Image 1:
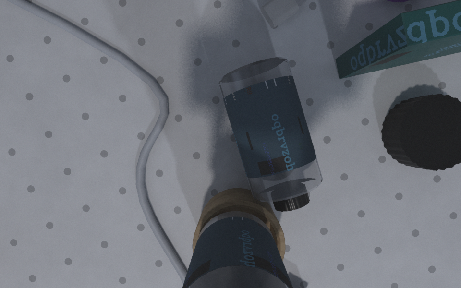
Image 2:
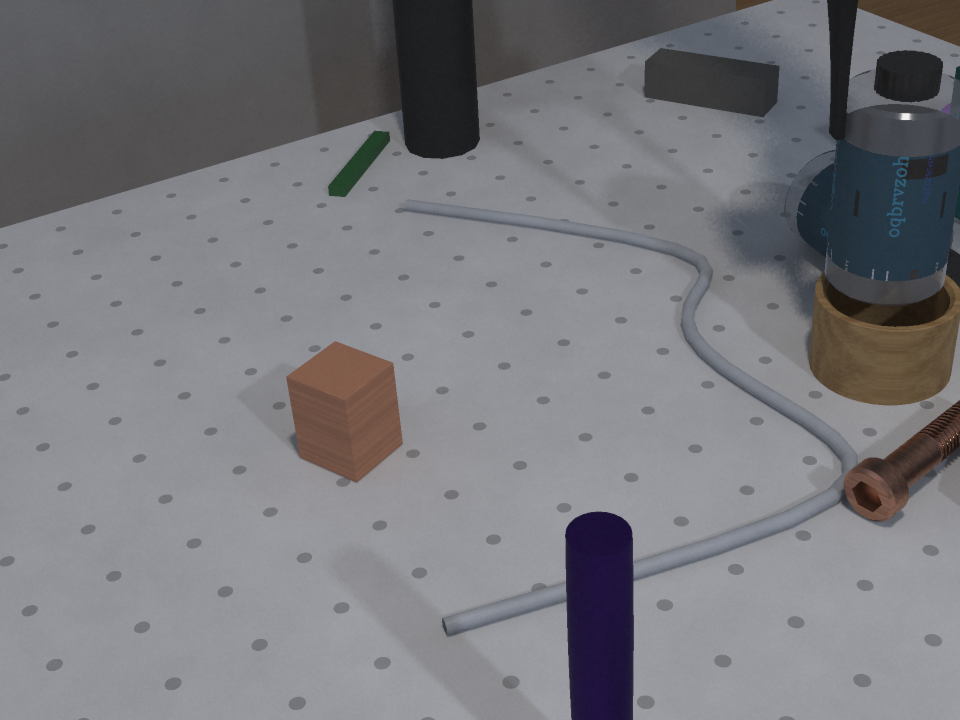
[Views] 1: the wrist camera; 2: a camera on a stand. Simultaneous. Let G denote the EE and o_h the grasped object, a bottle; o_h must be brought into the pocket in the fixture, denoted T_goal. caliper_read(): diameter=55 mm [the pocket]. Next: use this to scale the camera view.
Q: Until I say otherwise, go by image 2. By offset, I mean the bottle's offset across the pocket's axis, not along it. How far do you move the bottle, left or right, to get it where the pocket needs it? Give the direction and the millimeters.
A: 3 mm right
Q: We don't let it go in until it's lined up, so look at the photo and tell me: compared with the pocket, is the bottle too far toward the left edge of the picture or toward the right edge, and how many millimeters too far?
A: Toward the left edge, 3 mm
